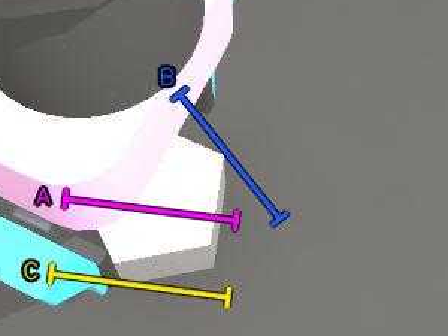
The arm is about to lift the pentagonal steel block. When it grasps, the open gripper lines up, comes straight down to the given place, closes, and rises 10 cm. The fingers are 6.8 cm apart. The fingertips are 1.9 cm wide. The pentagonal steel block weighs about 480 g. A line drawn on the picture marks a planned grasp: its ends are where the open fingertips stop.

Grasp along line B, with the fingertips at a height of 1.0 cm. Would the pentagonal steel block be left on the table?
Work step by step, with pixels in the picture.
Open fingertips: [179, 93] and [279, 218]
Way in: clear.
The fingers overlap it by 1.9 cm from their tips.
They meet a corner or a slope.
That's too steep for friction to hold.
Answer: Yes.
